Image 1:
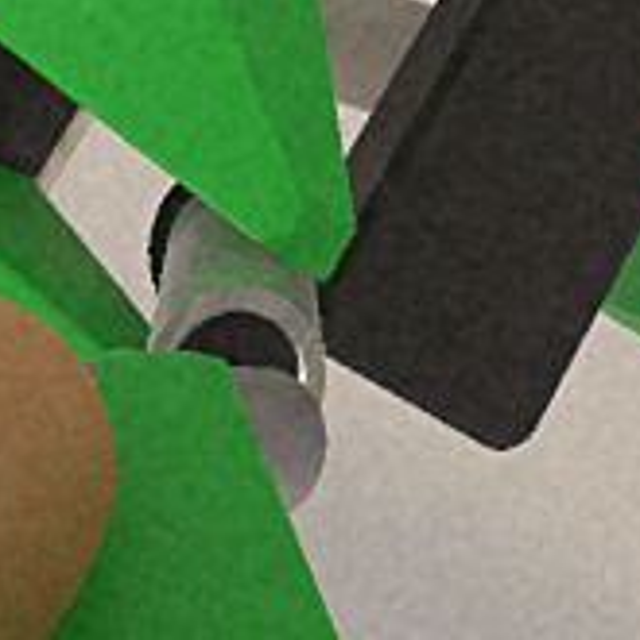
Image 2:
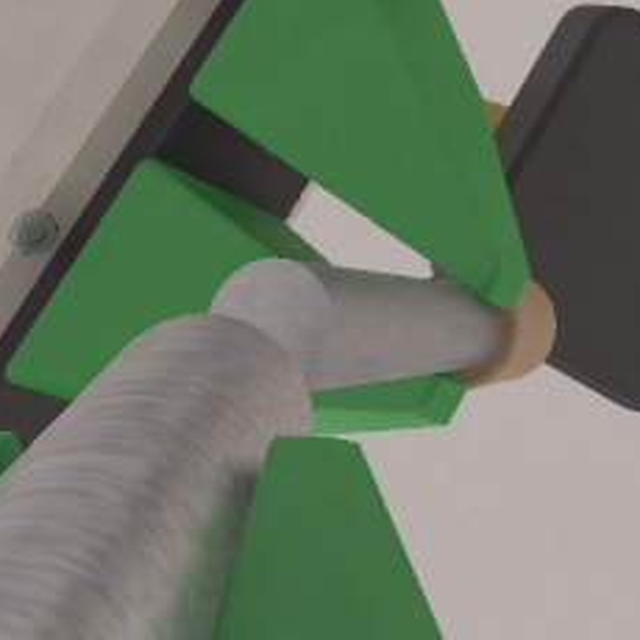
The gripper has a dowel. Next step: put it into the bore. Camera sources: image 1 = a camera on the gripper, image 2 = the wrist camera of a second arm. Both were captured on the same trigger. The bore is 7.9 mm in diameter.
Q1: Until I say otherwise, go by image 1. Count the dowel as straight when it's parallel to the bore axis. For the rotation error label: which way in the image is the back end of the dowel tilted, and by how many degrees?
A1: Left, 10.3°

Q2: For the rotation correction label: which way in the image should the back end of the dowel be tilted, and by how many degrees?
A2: Right, 10.3°

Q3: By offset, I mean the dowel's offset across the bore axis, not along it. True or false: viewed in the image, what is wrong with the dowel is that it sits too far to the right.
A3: True

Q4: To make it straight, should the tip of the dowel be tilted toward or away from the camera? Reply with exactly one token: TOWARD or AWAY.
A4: TOWARD
